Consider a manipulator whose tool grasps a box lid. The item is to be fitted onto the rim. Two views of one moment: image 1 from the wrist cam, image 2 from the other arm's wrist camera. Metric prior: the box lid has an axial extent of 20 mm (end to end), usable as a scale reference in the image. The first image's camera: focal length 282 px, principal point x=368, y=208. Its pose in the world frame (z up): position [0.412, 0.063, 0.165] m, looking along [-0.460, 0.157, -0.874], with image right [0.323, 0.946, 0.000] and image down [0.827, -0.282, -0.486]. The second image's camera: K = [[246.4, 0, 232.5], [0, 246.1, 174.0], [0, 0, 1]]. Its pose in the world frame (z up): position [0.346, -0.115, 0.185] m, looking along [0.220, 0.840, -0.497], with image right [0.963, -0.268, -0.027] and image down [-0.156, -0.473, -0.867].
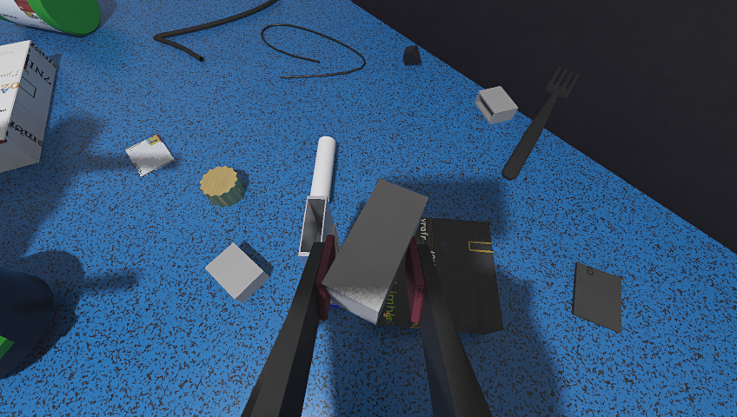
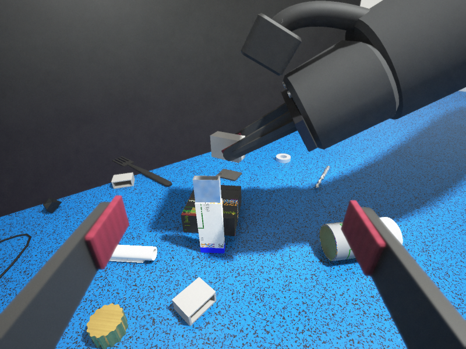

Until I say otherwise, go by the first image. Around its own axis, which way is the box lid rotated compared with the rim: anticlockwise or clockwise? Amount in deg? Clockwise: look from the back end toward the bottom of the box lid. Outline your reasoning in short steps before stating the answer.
Across its bottom, its midline runs from x=356, y=257 to x=397, y=275
Matched to the rim, that would run from x=354, y=265 to x=399, y=266
So it's rolled about 24° clockwise
=> 24 deg clockwise
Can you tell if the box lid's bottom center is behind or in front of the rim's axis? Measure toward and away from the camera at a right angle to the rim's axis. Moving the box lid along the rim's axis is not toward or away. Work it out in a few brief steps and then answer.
The first image: bottom at x=376, y=266, rim at x=313, y=224
The second image: bottom at x=228, y=157, rim at x=206, y=177
Let g be the gap along the axis, d the offset away from the first image's camera, and s the offset to the right in the first image
s ≈ 15.4 mm
In the first image it looks -16.5 mm out along the axis: 0.47 g + 0.87 d - 0.16 s = -16.5
In the second image it looks 16.0 mm out along the axis: 0.86 g - 0.02 d + 0.5 s = 16.0
Solving: g = 9.2 mm, d = -21.1 mm
=> in front
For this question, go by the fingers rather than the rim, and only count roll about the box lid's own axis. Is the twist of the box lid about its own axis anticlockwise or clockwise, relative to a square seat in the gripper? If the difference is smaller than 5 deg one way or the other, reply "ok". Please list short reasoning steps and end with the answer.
Across its bottom, its midline runs from x=356, y=257 to x=397, y=275
Square in the fingers, that would run from x=354, y=265 to x=399, y=266
So it's rolled about 24° clockwise
=> clockwise
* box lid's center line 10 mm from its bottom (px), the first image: x=377, y=253
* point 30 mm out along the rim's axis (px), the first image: x=291, y=167
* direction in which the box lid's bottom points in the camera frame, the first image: [0.00, 0.48, 0.88]
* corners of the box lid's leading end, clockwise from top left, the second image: x=211, y=157, x=218, y=151, x=245, y=157, x=238, y=163
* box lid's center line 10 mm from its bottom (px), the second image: x=227, y=146
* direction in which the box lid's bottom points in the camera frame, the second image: [0.02, 0.87, 0.50]
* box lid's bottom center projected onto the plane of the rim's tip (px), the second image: x=228, y=166
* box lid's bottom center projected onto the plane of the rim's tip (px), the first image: x=375, y=275
